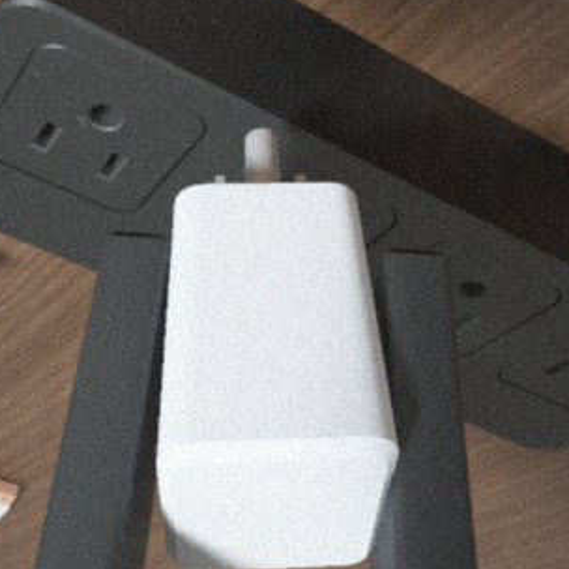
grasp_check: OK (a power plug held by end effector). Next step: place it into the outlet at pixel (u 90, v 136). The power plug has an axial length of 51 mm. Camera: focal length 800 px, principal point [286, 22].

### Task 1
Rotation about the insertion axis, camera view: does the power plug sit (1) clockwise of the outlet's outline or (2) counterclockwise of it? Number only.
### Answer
2

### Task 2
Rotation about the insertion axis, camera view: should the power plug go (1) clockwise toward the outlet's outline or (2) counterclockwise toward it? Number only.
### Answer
1

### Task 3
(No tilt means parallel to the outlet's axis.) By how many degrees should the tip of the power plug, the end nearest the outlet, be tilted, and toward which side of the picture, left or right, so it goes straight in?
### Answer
7° to the right

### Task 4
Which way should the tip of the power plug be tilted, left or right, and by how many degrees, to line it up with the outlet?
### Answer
Right, 7 degrees

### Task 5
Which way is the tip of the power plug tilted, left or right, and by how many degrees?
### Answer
Left, 7 degrees

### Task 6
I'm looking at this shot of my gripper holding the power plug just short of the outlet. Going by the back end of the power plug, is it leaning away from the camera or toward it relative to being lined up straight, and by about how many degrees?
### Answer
Toward the camera, 5°

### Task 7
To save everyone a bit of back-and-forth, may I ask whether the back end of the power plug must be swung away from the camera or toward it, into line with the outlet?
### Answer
Away

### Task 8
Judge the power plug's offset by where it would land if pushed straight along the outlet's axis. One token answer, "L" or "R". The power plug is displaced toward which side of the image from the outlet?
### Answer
R

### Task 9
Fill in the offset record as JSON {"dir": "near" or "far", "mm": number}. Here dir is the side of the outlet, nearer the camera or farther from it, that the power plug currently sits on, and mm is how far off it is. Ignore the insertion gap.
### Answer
{"dir": "near", "mm": 14}

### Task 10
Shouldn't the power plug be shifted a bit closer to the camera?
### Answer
No

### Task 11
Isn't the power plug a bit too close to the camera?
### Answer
Yes
